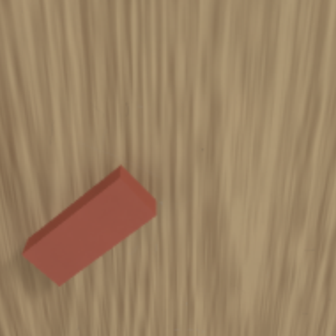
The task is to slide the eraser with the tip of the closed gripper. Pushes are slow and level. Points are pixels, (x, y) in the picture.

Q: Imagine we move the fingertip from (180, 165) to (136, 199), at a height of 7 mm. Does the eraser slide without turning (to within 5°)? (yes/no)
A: yes
